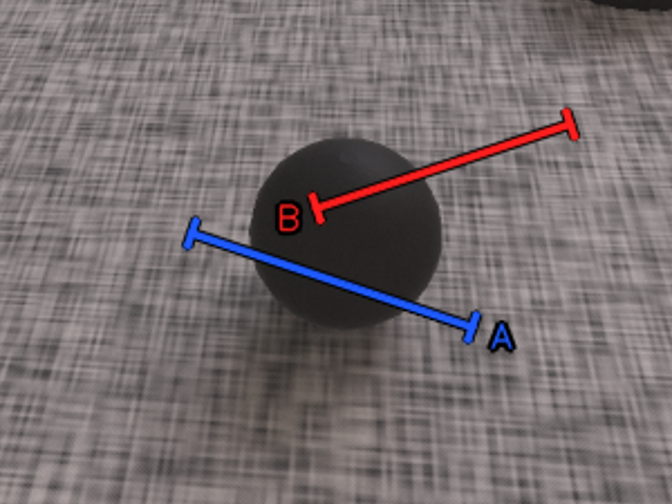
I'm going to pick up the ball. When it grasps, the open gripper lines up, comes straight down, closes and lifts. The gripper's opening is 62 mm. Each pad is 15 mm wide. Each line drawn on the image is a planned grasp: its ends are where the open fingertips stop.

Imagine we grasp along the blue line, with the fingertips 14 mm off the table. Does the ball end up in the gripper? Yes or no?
Yes
